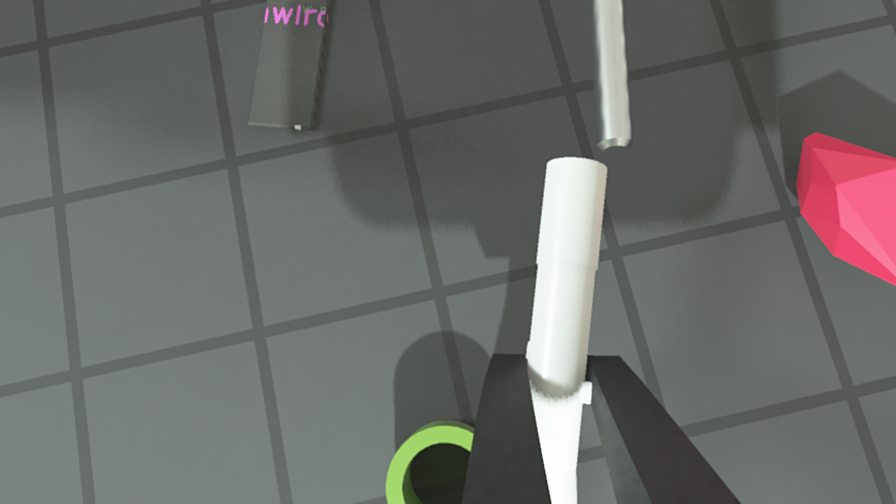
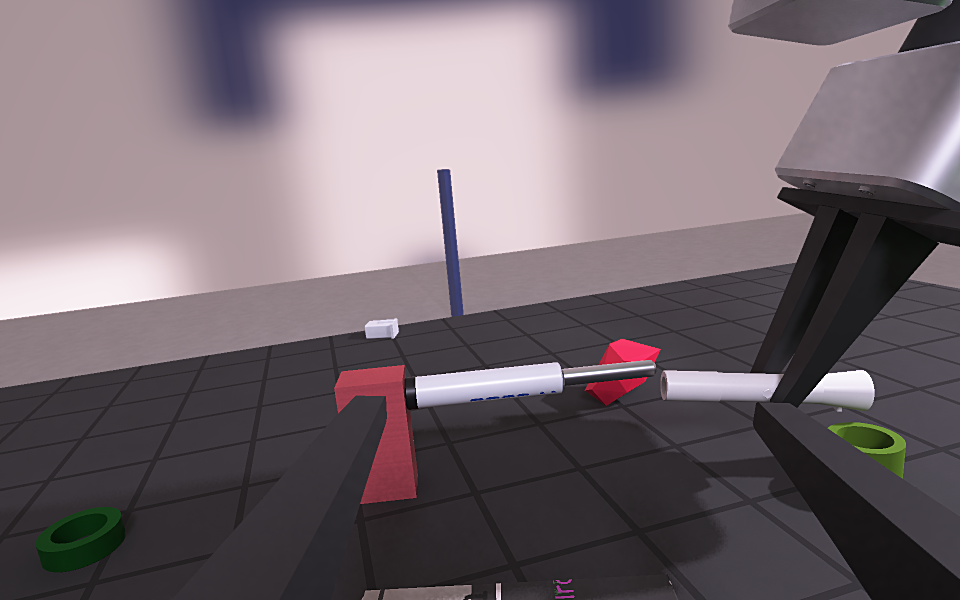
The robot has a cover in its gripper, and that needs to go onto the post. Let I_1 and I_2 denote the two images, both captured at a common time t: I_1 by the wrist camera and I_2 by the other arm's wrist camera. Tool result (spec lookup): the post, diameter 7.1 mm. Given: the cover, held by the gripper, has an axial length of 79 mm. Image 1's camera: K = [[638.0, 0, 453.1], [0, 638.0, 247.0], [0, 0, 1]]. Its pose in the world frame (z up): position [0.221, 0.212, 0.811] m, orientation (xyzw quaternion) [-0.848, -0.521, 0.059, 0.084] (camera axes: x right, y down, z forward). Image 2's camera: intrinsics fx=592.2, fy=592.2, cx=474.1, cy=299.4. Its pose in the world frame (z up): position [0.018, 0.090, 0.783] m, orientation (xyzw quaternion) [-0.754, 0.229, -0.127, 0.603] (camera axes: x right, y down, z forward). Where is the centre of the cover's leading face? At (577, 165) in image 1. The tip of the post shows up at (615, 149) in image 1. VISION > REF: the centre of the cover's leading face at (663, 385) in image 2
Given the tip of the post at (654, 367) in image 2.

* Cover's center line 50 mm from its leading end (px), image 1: (552, 407)
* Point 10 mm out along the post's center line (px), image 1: (618, 197)
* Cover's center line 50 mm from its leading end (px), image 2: (789, 388)
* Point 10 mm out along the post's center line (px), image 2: (677, 365)
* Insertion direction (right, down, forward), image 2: [-0.99, 0.10, -0.04]
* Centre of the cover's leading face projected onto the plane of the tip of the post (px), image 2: (660, 385)
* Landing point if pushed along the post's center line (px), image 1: (576, 159)
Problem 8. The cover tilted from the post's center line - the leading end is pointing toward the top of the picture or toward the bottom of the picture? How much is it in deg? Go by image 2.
Up, 7.4°
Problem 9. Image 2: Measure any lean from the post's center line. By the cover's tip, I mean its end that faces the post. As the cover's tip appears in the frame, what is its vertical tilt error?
Tip tilted up
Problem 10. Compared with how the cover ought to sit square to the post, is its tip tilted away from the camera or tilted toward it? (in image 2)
Away from the camera
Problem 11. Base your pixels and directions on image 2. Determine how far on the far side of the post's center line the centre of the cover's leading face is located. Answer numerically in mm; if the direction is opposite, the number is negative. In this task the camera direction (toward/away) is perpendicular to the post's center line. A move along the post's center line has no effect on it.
-4.2
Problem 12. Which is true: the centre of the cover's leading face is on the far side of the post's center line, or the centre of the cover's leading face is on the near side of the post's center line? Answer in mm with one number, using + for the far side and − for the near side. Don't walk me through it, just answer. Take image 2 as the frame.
-4.2
